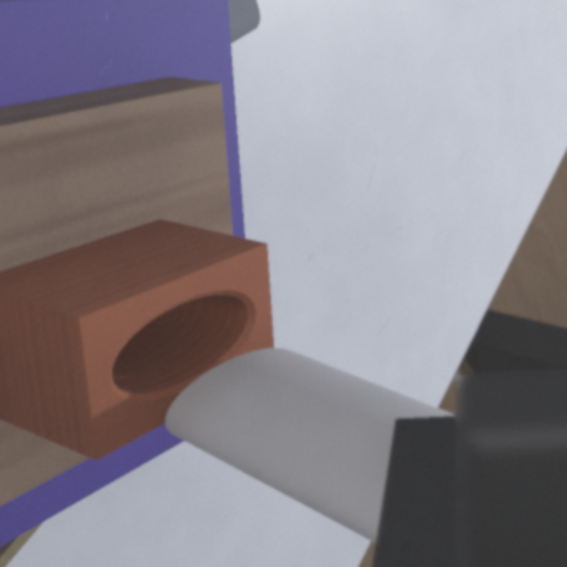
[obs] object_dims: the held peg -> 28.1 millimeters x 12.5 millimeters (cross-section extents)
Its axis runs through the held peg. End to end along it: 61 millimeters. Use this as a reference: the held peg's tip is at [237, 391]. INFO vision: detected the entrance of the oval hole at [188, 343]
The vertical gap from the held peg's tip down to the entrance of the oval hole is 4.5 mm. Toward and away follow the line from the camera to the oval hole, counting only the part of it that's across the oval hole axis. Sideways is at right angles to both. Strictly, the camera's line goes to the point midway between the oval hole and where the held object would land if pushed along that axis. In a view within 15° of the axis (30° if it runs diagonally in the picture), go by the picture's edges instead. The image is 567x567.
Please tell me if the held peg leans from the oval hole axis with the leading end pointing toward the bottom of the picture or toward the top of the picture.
Up
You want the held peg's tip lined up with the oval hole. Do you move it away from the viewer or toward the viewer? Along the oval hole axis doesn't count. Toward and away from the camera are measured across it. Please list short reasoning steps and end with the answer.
Leading end at [237, 391], oval hole at [188, 343]
Gap along the axis ≈ 4.5 mm
Pushed straight in, it lands at [218, 385]
Its miss has a component of 42.4 px away from the viewer
Scale that way ≈ 4.13 px/mm
Offset = 42.4 / 4.13 = 10.3 mm
=> Toward
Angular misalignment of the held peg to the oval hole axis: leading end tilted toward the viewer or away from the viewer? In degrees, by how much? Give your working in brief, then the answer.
Leading end at [237, 391]
30 mm back along its center line: [360, 447]
If it were straight, that would be at [377, 438]
The difference has a component of 12.8 px toward the viewer
At about 3.58 px/mm, that's 12.8 / 3.58 = 3.6 mm
Its rear end leans asin(3.6 / 30) = 7° that way, so its leading end points away from the viewer
=> 7 deg away
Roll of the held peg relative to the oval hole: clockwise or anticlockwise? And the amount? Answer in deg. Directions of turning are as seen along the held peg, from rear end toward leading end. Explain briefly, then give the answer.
Across its leading end, its midline runs from [234, 358] to [240, 424]
Matched to the oval hole, that would run from [234, 358] to [240, 424]
So it's rolled about 0°
=> 0 deg
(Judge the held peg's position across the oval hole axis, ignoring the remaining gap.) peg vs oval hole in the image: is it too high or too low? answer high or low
low
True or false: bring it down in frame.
False
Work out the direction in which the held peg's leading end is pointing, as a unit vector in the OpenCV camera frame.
[-0.77, -0.15, 0.62]
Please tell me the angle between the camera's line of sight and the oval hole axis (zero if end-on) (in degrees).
46
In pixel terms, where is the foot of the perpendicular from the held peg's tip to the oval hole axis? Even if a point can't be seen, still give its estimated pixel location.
[208, 349]
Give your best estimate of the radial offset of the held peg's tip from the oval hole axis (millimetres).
11.4
